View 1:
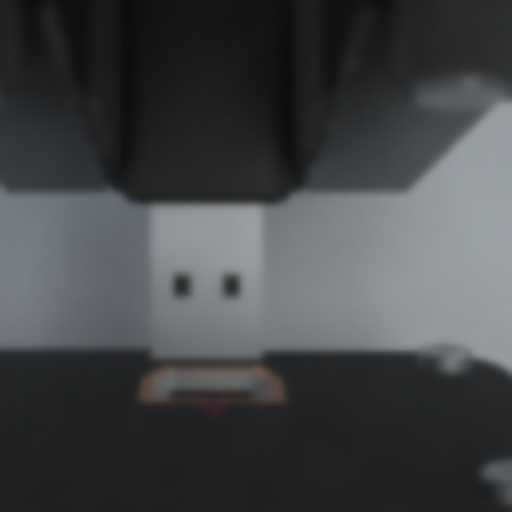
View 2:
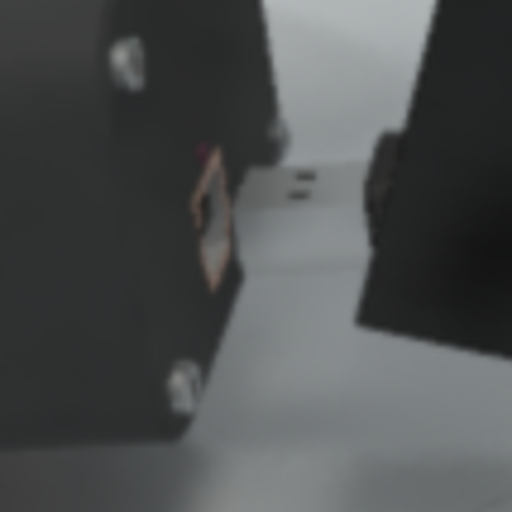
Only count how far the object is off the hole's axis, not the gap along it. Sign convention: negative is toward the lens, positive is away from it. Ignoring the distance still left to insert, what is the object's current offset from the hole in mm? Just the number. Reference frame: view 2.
1
